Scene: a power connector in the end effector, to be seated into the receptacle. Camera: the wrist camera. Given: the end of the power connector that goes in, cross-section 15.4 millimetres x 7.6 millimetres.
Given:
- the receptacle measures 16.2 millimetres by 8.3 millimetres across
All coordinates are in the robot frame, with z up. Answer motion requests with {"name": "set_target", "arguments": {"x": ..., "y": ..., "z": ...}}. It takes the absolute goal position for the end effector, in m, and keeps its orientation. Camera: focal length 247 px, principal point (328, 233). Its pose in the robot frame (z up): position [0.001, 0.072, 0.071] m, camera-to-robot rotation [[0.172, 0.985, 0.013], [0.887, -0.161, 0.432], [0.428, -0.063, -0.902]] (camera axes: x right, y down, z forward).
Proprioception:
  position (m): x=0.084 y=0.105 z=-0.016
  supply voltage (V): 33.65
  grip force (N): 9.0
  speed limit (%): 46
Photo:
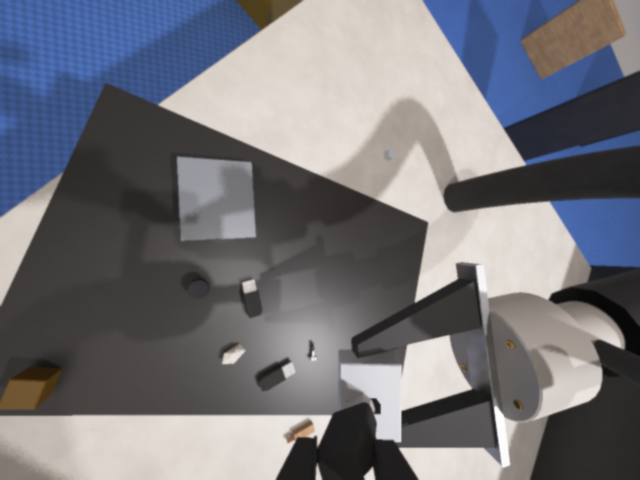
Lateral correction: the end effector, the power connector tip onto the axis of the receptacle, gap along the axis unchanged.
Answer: {"name": "set_target", "arguments": {"x": 0.086, "y": 0.108, "z": -0.014}}
